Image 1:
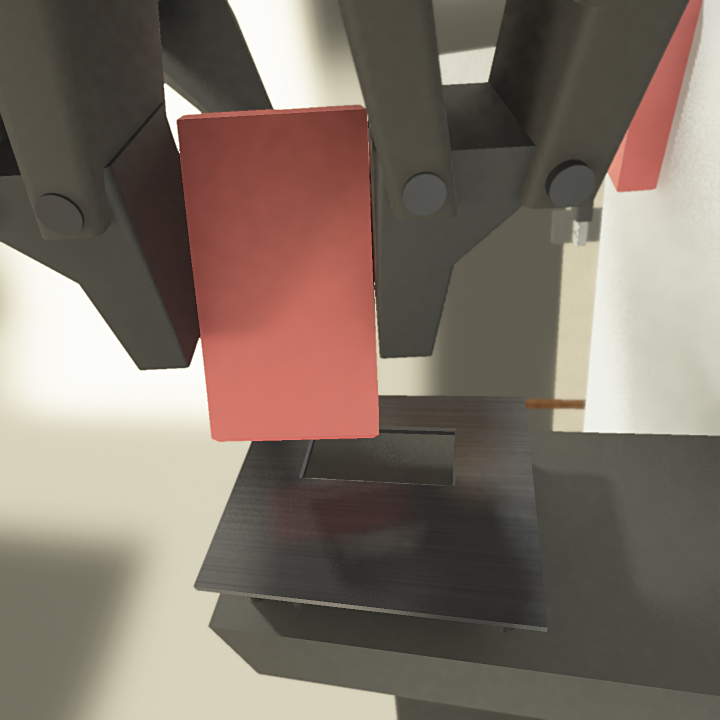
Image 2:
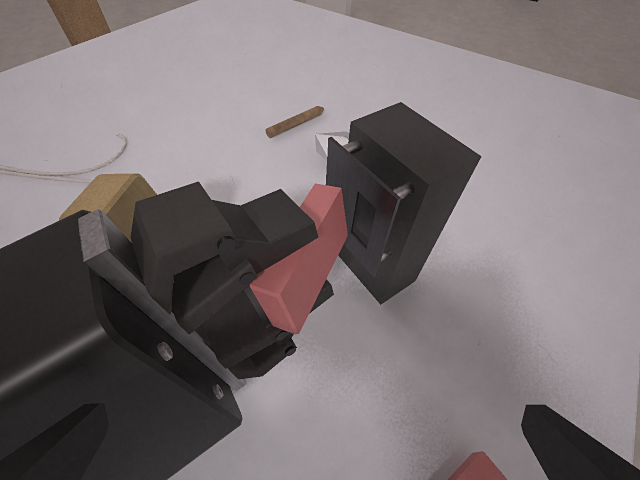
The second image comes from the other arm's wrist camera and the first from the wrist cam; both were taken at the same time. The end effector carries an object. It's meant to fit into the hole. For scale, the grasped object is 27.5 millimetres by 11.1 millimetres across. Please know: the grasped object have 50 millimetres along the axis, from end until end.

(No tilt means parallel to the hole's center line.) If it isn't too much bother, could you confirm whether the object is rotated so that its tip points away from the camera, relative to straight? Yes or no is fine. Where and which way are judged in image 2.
Yes

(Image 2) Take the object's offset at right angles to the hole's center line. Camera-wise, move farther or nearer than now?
Farther

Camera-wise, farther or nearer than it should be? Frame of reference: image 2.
Nearer

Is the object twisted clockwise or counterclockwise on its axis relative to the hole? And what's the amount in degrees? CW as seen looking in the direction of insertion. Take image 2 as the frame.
11° counterclockwise

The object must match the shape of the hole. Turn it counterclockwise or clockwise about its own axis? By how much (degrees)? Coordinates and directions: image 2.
11° clockwise
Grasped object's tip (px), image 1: (300, 429)
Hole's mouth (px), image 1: (378, 452)
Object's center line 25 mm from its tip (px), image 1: (289, 285)
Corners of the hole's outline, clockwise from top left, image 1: (316, 426), (454, 430), (452, 484), (301, 476)
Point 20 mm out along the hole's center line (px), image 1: (362, 381)
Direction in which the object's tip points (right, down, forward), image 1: [0.04, 0.98, 0.20]
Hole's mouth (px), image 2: (361, 221)
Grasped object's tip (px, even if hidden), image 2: (333, 209)
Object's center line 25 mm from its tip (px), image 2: (307, 255)
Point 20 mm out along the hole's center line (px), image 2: (325, 241)
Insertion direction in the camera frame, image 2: [0.82, -0.44, 0.36]
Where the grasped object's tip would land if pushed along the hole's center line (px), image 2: (357, 197)
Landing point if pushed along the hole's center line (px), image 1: (317, 472)

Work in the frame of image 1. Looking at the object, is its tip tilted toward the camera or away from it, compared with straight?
toward

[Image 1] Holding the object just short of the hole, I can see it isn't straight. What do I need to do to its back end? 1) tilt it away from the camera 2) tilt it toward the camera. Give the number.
2
